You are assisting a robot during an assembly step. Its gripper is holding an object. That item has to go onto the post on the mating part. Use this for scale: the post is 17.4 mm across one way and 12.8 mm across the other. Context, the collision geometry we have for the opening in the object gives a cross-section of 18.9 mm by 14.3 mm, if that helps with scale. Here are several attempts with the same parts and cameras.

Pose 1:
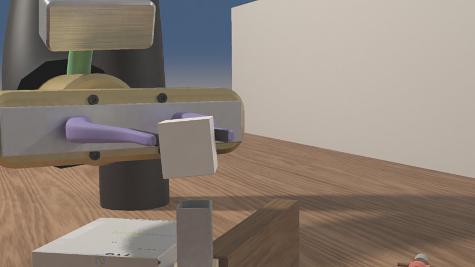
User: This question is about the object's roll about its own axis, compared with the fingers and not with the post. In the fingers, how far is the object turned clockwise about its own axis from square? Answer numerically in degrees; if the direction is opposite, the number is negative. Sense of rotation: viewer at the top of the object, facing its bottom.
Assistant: +29

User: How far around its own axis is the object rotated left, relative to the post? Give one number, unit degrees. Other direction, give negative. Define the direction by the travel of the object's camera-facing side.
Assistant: +1

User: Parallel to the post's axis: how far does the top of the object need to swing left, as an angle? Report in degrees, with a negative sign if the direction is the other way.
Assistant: -5

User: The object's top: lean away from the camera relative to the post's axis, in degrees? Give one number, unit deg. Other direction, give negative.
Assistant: +1

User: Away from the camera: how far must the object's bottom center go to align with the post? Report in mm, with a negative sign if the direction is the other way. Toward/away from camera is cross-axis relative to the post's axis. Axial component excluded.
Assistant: +2.7
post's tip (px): x=194, y=204

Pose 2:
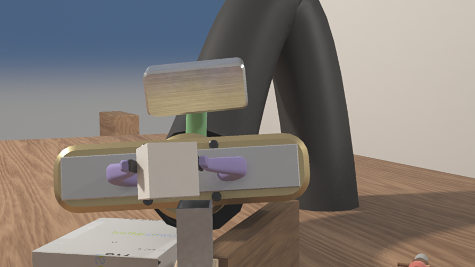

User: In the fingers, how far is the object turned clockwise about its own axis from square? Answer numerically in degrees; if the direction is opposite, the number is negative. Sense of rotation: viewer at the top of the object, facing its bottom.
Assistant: -19

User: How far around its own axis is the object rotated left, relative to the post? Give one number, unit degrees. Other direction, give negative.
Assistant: -19

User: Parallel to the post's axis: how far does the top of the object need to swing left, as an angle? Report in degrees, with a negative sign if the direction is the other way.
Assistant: -2

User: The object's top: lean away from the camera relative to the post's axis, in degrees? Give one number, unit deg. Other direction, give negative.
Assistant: +11
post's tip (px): x=194, y=204

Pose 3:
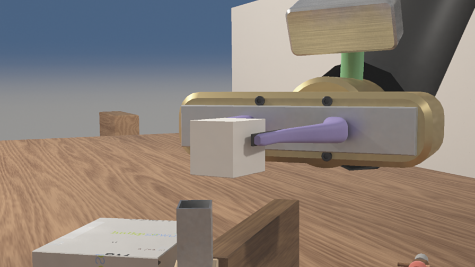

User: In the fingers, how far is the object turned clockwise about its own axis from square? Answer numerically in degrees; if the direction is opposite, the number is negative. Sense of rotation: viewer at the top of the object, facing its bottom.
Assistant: +8

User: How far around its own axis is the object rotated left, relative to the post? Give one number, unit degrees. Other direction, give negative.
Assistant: +32

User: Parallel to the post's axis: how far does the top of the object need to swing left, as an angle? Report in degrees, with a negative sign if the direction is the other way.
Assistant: +1

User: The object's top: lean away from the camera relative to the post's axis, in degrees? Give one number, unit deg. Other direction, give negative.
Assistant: +1

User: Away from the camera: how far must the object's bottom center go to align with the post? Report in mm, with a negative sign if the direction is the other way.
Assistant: +3.3
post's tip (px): x=194, y=204

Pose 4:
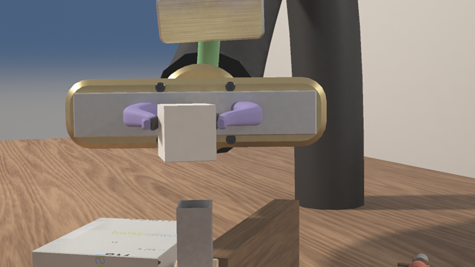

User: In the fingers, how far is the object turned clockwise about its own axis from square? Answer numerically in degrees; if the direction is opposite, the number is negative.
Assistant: -12

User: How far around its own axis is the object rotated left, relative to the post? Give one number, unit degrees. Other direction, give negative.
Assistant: -12

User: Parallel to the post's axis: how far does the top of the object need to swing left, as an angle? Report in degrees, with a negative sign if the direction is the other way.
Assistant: 0

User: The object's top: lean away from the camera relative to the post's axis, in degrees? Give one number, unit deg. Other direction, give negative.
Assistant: +1

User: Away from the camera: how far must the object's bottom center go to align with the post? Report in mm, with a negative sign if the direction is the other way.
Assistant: +3.2
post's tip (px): x=194, y=204

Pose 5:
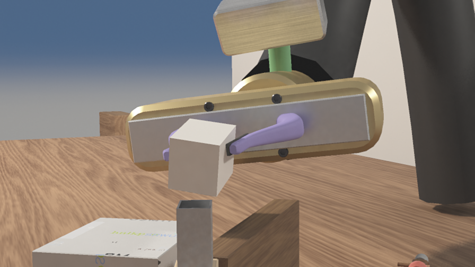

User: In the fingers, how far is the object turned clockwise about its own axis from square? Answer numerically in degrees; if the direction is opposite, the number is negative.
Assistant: +2

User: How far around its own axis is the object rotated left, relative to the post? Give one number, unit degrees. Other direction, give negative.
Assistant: +14

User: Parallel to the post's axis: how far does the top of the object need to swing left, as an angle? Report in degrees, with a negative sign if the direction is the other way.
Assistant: +3

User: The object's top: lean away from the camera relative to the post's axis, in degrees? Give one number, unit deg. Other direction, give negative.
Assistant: -15

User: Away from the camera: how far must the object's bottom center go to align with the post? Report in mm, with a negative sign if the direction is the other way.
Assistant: +0.4
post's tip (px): x=194, y=204

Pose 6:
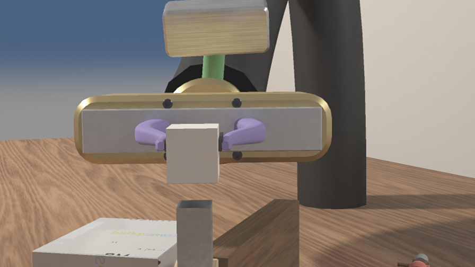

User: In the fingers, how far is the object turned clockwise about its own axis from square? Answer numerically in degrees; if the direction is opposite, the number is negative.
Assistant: 0

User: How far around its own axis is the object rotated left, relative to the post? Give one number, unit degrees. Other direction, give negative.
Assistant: 0

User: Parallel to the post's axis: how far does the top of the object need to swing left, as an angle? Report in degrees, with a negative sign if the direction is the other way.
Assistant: 0

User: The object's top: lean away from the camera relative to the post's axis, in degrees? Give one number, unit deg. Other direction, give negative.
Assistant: 0

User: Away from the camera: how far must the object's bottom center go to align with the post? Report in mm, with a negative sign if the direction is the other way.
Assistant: 0.0
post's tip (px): x=194, y=204
